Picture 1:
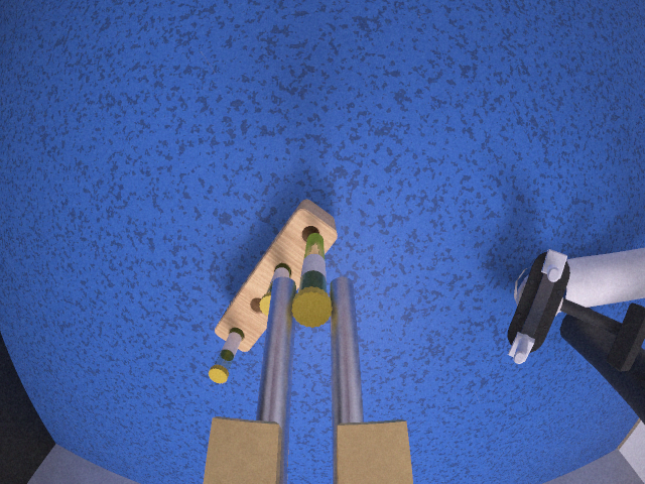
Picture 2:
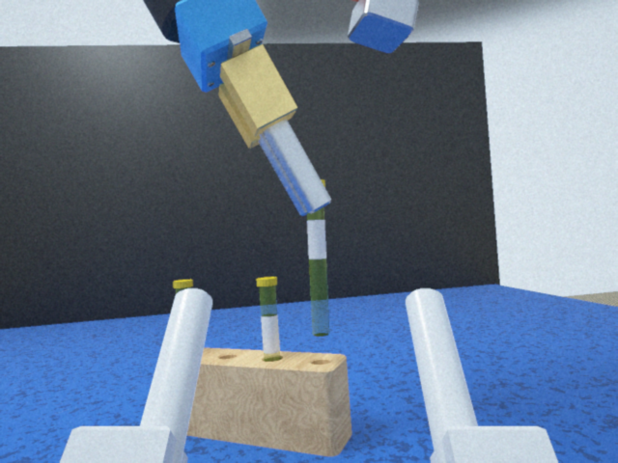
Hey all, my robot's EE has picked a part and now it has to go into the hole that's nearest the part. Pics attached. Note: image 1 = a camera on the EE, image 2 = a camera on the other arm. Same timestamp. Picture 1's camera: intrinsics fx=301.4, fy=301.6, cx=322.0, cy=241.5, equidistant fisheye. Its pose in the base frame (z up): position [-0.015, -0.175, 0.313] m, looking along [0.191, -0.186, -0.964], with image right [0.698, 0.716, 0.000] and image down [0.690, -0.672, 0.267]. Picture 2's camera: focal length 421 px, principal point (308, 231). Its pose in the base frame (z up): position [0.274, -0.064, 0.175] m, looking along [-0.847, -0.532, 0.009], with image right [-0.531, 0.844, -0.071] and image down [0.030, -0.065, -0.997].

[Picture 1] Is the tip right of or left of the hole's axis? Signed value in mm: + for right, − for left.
4
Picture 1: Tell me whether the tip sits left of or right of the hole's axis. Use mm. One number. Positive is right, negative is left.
4
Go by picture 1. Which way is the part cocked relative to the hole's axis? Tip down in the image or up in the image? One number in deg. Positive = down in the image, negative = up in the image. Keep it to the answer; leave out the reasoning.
1
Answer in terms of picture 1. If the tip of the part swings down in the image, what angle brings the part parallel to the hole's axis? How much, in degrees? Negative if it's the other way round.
-1
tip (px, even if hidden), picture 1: (315, 240)
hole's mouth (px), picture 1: (310, 234)
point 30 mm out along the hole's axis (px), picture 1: (309, 245)
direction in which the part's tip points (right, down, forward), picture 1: [-0.01, -0.24, 0.97]
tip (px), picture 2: (321, 334)
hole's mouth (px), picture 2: (320, 361)
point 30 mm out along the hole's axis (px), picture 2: (317, 318)
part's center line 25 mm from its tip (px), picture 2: (319, 299)
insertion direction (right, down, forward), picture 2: [0.07, 1.00, -0.01]
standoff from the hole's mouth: 20 mm
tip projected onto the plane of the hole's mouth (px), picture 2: (323, 362)
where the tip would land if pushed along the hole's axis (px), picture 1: (315, 234)
